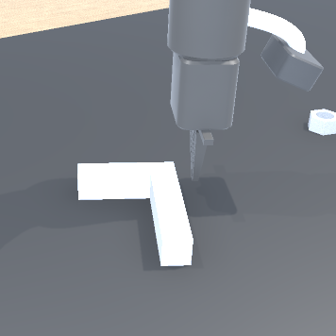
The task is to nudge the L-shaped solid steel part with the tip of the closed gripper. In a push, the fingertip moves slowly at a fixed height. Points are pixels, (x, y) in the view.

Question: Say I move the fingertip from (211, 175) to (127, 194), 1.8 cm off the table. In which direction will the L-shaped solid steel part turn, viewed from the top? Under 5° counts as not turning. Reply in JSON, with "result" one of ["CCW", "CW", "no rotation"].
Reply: {"result": "CCW"}
